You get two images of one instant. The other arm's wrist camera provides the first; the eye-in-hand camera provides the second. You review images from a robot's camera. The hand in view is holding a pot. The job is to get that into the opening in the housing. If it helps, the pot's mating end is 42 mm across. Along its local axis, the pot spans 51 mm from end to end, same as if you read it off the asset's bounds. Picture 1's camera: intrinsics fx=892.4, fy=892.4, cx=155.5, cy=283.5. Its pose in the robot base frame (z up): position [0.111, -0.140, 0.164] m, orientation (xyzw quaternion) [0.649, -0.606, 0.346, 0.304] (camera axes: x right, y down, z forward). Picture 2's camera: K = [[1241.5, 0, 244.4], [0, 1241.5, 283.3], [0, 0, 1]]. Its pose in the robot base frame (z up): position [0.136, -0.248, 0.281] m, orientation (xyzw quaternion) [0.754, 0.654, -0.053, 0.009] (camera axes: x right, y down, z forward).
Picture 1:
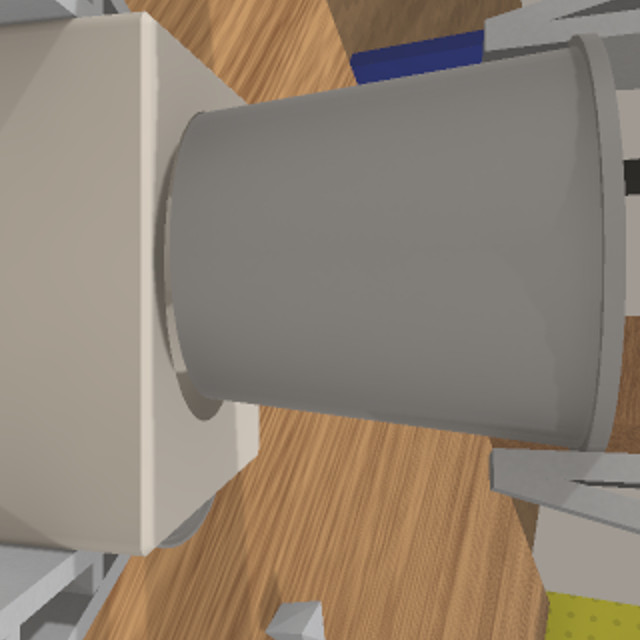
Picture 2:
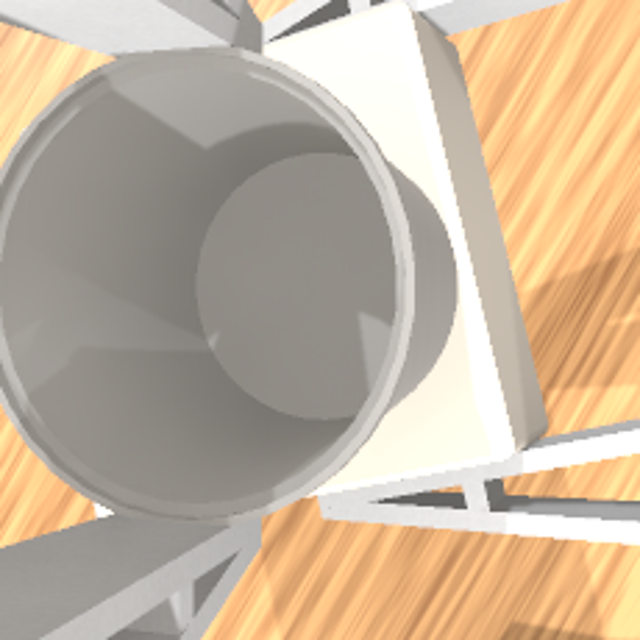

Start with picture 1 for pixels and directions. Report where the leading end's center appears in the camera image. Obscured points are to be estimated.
(212, 255)
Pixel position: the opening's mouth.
(210, 266)
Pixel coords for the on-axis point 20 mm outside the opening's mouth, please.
(337, 265)
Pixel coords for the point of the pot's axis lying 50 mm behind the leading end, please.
(581, 248)
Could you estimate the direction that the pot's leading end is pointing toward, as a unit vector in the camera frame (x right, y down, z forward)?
[-0.95, 0.01, 0.31]
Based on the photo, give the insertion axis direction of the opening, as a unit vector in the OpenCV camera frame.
[-0.95, 0.00, 0.31]
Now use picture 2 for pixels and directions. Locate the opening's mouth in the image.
(273, 290)
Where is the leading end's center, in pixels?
(320, 286)
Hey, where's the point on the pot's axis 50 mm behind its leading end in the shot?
(180, 285)
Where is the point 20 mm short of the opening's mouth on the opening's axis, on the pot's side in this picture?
(221, 289)
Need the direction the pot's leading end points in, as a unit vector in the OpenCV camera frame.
[0.37, 0.00, 0.93]
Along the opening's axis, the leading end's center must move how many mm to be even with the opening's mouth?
2.5 mm
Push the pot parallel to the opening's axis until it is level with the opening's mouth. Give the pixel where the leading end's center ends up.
(325, 286)
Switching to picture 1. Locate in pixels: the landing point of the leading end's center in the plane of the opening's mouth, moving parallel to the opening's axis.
(195, 256)
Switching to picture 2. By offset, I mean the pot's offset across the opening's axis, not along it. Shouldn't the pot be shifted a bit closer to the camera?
No
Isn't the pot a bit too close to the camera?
Yes
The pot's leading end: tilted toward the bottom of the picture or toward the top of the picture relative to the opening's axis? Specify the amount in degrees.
0°
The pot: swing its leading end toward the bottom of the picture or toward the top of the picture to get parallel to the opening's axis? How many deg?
0°
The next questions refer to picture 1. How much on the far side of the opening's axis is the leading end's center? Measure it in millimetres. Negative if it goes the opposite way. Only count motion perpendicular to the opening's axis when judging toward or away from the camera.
-8.4
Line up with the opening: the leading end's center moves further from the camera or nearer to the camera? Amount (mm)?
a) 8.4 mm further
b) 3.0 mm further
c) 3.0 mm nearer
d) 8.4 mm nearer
a
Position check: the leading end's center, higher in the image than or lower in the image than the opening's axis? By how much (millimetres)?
higher, 1.6 mm
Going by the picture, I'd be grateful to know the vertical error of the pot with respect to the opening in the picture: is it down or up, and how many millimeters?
Up, 1.6 mm
